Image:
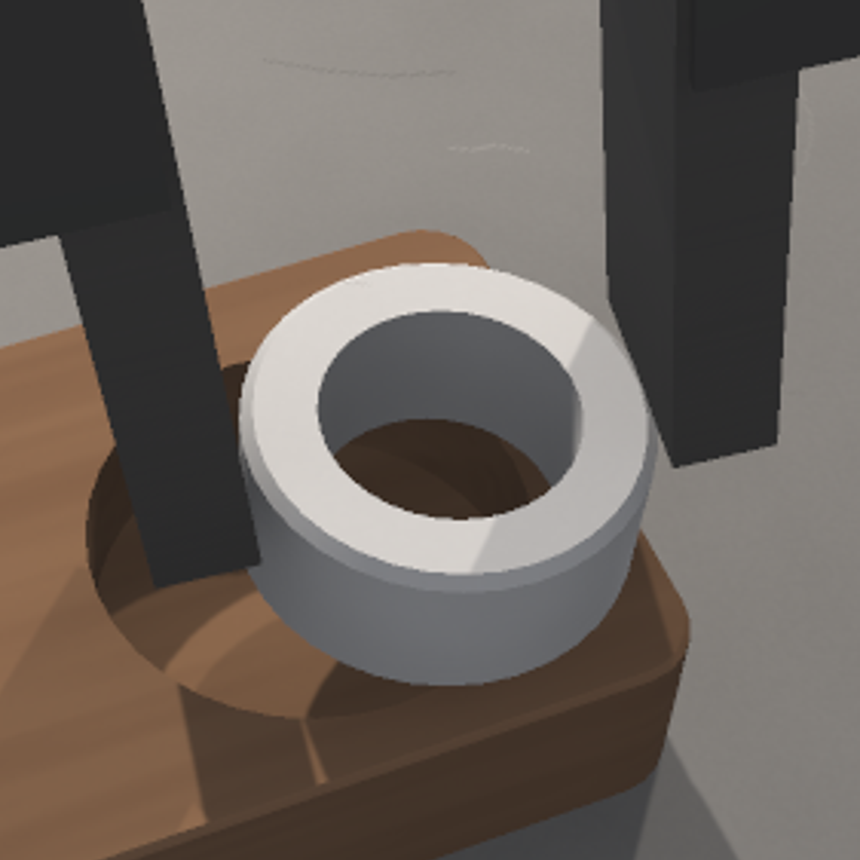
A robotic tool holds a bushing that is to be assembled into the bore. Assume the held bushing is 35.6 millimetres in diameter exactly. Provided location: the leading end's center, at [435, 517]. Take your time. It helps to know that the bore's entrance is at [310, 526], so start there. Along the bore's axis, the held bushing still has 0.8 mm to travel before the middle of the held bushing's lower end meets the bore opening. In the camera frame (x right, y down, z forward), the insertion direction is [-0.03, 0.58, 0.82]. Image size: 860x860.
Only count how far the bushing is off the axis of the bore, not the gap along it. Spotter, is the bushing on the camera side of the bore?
No

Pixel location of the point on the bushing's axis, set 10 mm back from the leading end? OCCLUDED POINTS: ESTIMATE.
[445, 448]

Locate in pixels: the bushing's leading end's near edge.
[429, 684]

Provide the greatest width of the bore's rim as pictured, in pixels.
447

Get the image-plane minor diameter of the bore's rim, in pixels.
362

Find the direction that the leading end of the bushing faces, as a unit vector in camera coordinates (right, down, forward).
[-0.07, 0.58, 0.81]

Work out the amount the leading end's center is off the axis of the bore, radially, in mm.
11.1
